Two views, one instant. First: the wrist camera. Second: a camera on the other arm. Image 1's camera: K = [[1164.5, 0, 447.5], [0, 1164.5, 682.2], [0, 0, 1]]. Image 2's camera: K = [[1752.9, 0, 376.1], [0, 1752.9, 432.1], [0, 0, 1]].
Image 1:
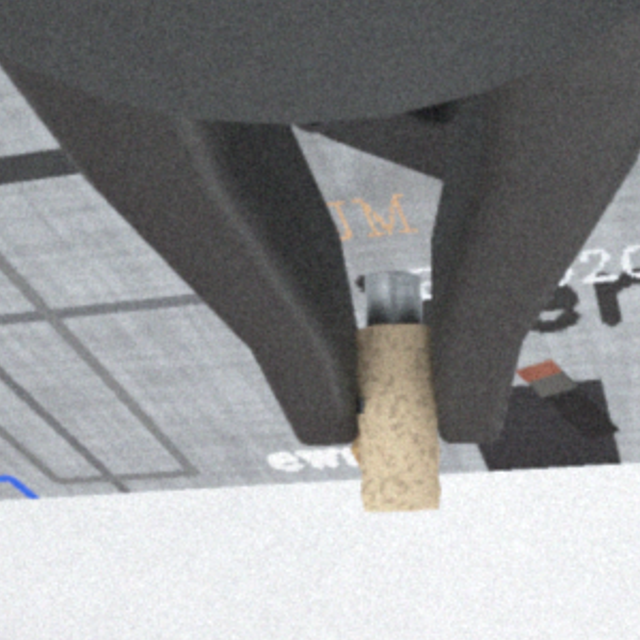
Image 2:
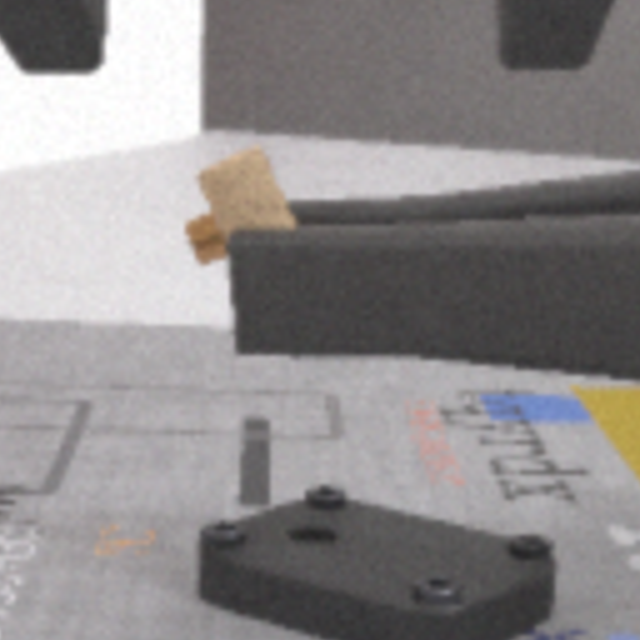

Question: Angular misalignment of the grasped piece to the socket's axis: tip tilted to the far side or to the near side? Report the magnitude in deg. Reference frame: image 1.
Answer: Near side, 25°
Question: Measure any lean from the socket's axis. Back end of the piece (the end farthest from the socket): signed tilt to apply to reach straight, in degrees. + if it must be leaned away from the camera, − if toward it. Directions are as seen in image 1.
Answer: -25°
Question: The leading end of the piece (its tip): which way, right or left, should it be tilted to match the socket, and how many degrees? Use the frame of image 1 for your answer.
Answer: Right, 9°
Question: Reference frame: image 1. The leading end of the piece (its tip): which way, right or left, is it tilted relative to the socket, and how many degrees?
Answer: Left, 9°
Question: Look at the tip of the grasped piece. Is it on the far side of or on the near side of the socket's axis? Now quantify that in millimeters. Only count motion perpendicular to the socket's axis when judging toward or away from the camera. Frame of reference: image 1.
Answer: Far side, 2.0 mm
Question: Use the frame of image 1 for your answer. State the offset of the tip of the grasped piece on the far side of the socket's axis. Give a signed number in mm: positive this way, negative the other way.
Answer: 2.0
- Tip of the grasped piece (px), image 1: [392, 277]
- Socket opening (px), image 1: [430, 101]
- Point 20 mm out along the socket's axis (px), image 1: [416, 224]
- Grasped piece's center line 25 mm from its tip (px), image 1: [400, 476]
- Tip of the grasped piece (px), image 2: [313, 349]
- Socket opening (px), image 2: [313, 534]
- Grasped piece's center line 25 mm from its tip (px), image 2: [240, 189]
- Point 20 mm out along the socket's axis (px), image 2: [319, 401]
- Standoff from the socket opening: 26.9 mm
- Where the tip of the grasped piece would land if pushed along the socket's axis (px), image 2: [305, 528]
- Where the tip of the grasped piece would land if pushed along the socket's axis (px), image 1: [412, 110]
